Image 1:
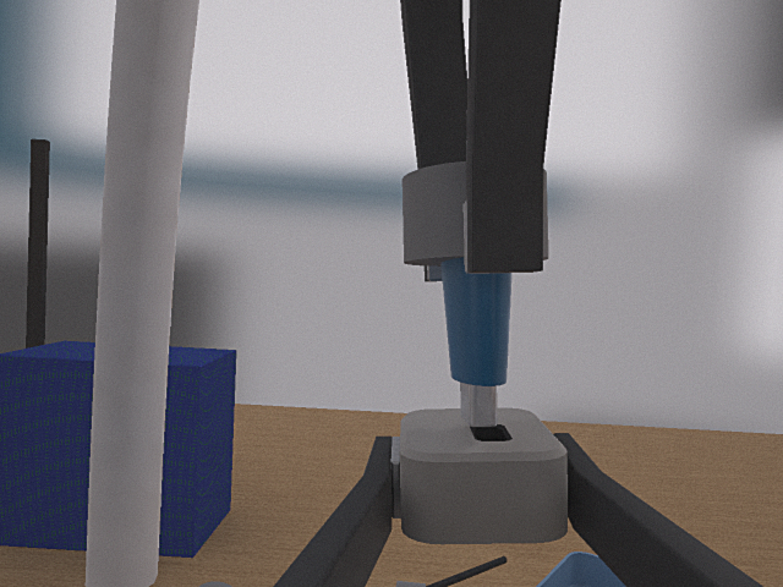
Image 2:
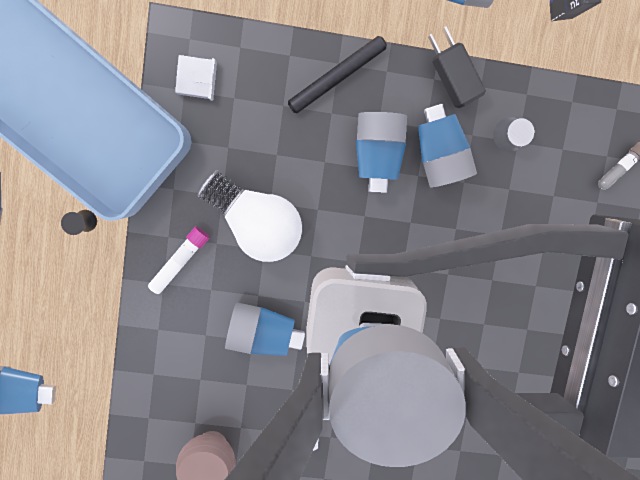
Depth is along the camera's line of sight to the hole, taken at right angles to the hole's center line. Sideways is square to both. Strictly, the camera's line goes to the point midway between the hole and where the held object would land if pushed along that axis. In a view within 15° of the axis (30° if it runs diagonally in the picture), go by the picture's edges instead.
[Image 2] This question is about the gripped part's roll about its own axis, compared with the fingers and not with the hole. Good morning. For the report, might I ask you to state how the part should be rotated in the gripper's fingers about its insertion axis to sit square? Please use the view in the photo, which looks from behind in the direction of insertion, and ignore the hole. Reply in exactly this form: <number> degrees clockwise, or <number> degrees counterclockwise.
5 degrees counterclockwise

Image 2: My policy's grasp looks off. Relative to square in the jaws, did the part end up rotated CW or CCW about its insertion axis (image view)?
CW

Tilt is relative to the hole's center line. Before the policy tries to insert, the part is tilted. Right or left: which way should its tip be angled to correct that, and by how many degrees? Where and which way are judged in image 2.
Left, 3 degrees

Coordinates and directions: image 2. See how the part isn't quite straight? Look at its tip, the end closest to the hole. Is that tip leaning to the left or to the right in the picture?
Right

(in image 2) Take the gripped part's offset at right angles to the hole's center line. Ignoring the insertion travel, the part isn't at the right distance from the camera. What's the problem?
It's too far from the camera.

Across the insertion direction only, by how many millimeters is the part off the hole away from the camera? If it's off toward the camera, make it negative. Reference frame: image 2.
+1.7 mm

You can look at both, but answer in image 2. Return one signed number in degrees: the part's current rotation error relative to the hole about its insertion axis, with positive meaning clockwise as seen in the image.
-5

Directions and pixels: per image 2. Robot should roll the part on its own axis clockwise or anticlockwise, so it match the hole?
clockwise

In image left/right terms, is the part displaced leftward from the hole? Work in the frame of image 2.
Yes
